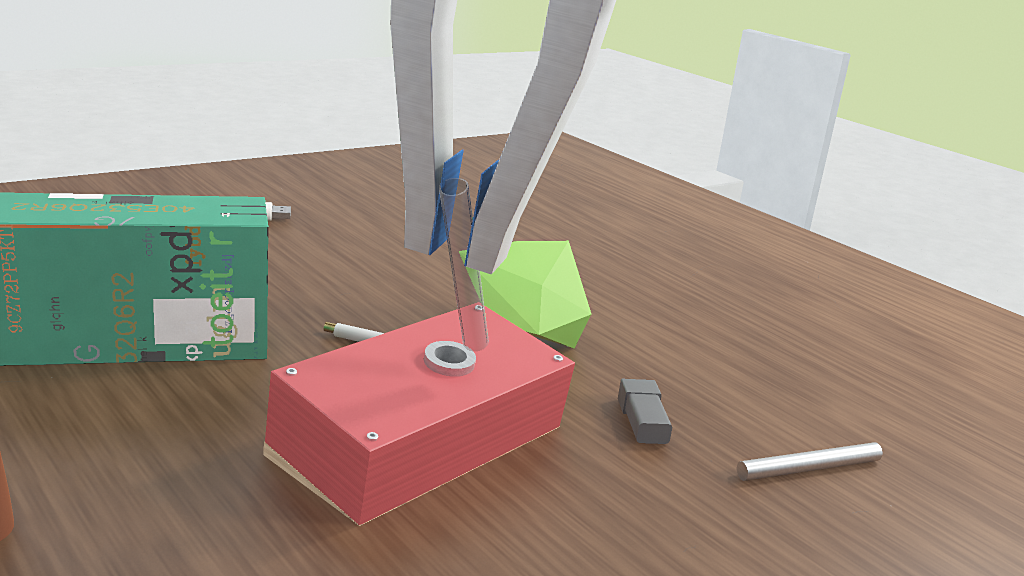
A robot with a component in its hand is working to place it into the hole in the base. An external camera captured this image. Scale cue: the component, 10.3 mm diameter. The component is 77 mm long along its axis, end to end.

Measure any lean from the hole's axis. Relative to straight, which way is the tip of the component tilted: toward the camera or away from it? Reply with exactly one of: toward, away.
away
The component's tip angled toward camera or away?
away
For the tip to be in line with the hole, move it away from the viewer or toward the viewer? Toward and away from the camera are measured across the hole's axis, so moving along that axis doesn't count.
Away
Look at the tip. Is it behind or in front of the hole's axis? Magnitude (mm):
In front, 11.2 mm
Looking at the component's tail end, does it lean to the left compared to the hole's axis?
Yes
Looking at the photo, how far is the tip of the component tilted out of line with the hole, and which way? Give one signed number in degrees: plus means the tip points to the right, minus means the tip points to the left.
13°
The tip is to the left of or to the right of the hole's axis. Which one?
Right
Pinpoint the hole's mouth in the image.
(450, 354)
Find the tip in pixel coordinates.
(475, 342)
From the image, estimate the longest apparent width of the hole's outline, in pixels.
33 px
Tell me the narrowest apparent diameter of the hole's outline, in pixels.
17 px
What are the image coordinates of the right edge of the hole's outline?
(466, 357)
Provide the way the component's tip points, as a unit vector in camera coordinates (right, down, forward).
[0.07, 0.73, 0.68]
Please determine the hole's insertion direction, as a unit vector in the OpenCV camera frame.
[-0.18, 0.87, 0.45]
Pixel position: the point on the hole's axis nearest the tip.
(456, 324)
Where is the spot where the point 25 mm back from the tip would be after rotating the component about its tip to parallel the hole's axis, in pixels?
(486, 286)
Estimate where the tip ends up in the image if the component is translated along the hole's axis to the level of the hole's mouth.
(470, 372)
